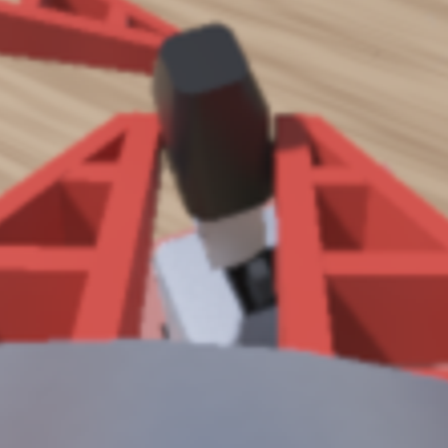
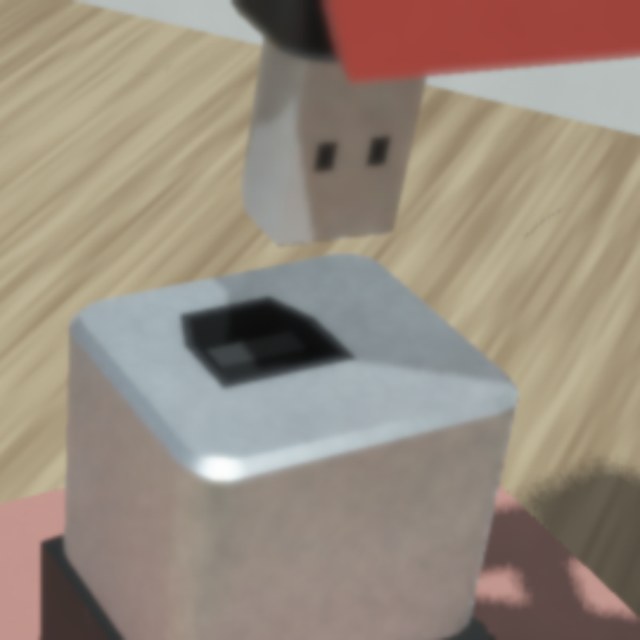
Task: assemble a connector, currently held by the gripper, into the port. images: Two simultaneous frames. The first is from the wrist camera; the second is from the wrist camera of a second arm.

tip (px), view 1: (231,236)
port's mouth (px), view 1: (263,276)
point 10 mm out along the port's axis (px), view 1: (259,229)
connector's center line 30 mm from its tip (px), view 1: (204,64)
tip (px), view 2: (307,212)
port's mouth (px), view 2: (257,338)
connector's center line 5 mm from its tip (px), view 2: (320,137)
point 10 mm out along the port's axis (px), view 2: (271,201)
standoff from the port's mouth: 11.0 mm
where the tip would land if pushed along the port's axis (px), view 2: (289,365)
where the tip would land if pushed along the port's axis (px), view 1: (237,288)

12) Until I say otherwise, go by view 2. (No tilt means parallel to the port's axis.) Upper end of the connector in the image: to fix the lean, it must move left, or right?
left

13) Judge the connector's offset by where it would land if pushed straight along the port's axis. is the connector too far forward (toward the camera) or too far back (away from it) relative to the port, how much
too far forward, 3.0 mm
